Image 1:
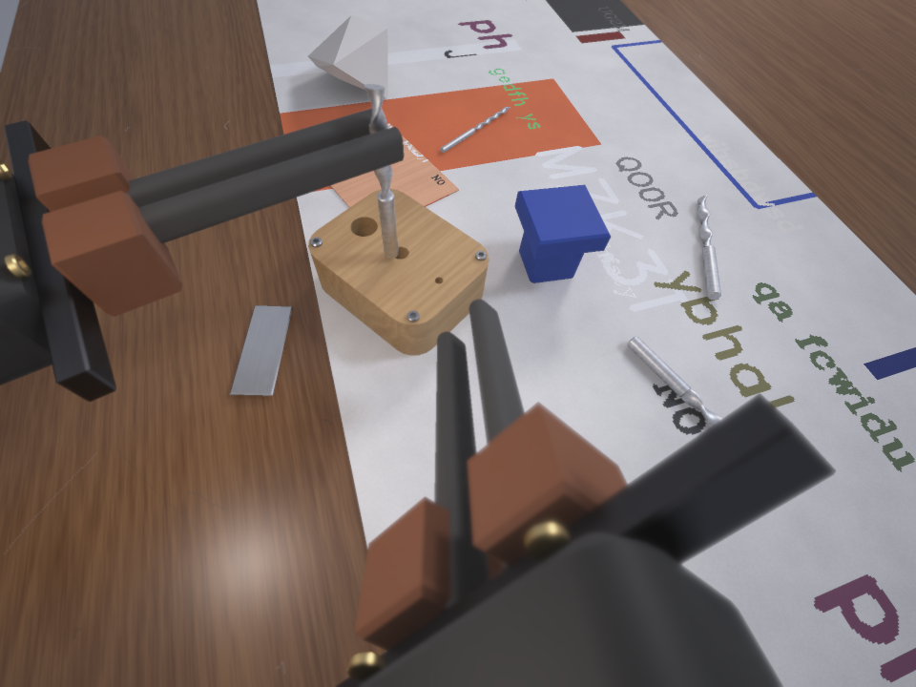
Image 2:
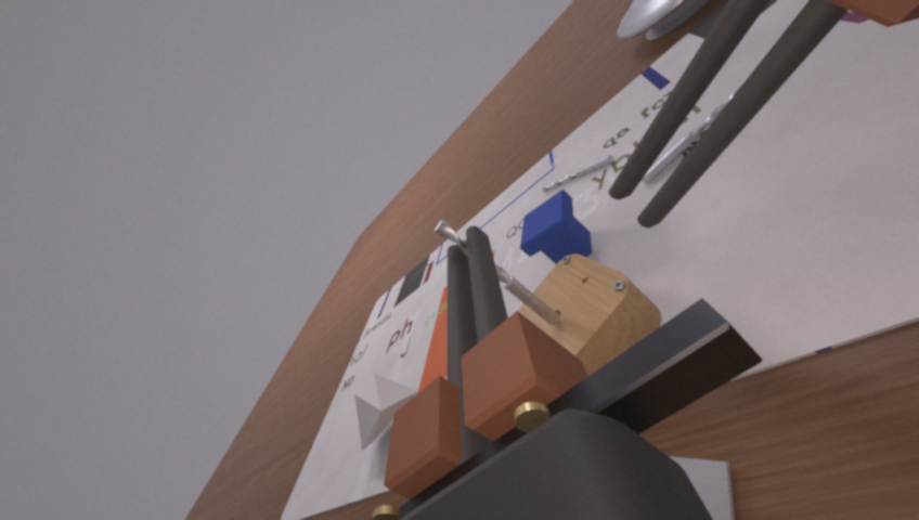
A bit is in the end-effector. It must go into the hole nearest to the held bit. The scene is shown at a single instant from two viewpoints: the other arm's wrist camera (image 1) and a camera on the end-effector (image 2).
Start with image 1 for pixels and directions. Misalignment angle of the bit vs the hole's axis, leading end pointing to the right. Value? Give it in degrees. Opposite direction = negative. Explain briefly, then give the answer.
Leading end at (391, 254)
50 mm back along its center line: (380, 143)
If it were straight, that would be at (380, 143)
The difference has a component of 0.0 px to the right
At about 3.3 px/mm, that's 0.0 / 3.3 = 0.0 mm
Its rear end leans asin(0.0 / 50) = 0° that way
So: 0
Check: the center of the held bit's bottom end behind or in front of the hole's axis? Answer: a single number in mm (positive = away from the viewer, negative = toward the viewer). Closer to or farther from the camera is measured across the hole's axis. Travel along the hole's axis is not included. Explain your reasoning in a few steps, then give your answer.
Image 1: leading end at (391, 254), hole at (400, 252)
Image 2: leading end at (555, 320), hole at (554, 316)
Let g be the gap along the axis, d the offset away from image 1's camera, and s the offset to the right in image 1
s ≈ -3.6 mm
In image 1 it looks -0.4 mm out along the axis: 0.67 g + 0.74 d + 0.01 s = -0.4
In image 2 it looks 1.1 mm across the axis (down is positive): 0.74 d - 0.67 s = 1.1
Solving: g = 1.4 mm, d = -1.8 mm
So: -1.8
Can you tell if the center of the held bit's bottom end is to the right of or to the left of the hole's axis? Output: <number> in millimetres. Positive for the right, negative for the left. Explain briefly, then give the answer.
Leading end at (391, 254), hole at (400, 252)
Gap along the axis ≈ 1.4 mm
Pushed straight in, it lands at (391, 256)
Its miss has a component of 9.0 px to the left
Scale that way ≈ 2.48 px/mm
Offset = 9.0 / 2.48 = 3.6 mm
So: -3.6
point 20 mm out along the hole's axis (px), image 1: (397, 215)
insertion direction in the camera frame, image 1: [-0.06, 0.51, 0.86]
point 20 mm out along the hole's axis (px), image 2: (524, 291)
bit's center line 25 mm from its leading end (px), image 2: (516, 288)
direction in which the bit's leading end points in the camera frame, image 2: [0.74, 0.59, 0.34]
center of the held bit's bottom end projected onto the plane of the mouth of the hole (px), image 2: (557, 321)
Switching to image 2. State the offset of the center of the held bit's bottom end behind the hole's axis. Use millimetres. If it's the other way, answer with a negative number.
-3.9
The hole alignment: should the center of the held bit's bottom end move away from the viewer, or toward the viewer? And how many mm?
3.9 mm away
